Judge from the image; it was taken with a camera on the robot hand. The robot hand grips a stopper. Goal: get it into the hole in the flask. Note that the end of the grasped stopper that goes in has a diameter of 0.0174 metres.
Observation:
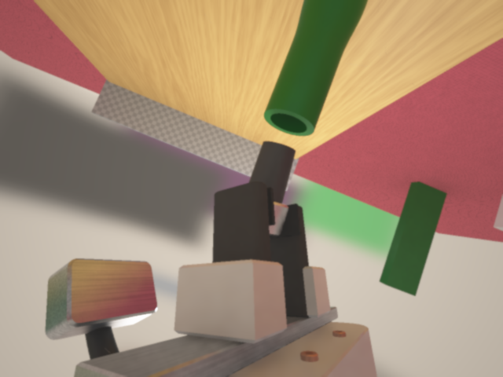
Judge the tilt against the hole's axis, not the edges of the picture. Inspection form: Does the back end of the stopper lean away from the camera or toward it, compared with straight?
The back end leans 6° away from the camera.
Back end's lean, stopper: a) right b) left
a
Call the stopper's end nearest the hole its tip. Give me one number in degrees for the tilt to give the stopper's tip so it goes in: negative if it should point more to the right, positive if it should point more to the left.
-4°
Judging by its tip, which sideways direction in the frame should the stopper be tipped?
Right
